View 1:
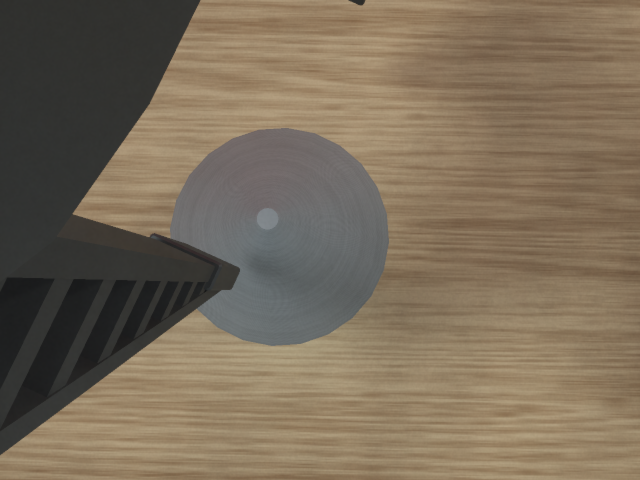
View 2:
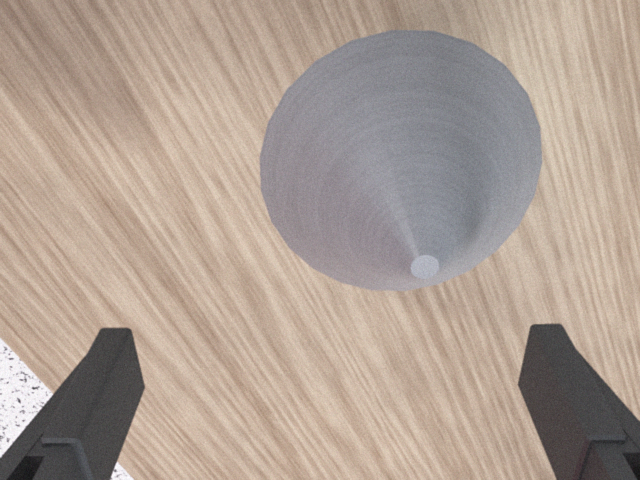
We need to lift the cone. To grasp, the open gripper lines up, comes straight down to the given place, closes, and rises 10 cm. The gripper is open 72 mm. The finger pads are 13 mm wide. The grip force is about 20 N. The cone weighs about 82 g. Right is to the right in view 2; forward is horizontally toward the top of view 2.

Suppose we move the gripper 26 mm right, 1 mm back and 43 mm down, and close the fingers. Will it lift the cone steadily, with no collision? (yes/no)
no
